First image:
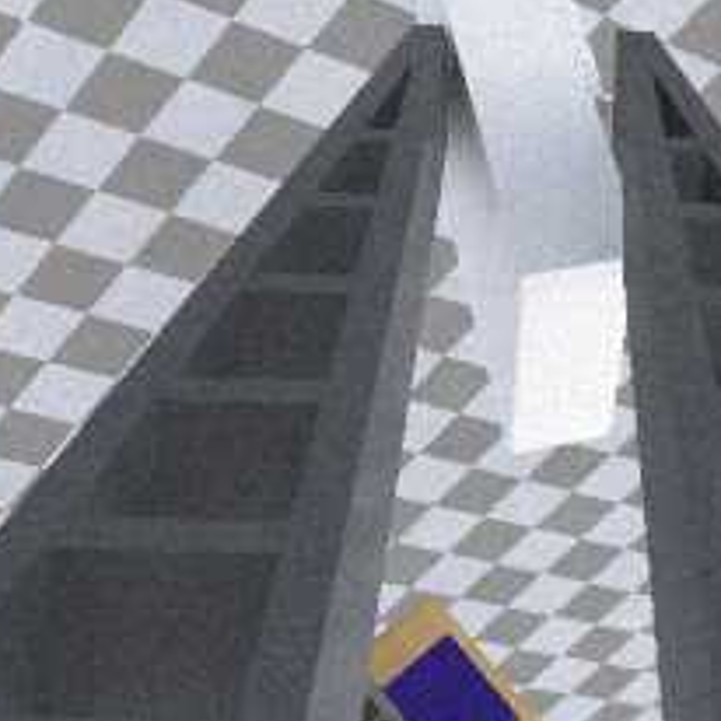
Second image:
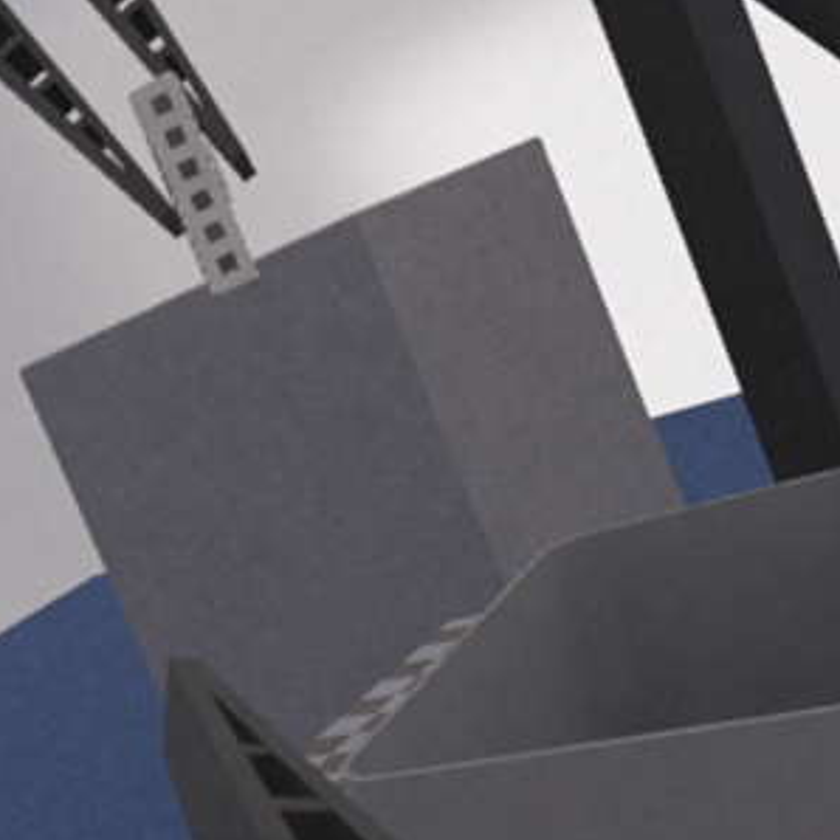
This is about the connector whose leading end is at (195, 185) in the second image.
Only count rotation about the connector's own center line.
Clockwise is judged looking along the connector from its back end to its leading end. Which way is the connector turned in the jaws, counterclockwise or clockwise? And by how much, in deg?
counterclockwise, 15°
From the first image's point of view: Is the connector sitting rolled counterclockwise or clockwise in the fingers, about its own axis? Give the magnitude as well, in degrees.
counterclockwise, 15°
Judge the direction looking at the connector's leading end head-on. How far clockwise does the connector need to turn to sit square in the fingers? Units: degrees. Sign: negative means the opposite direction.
-15
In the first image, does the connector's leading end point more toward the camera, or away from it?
away
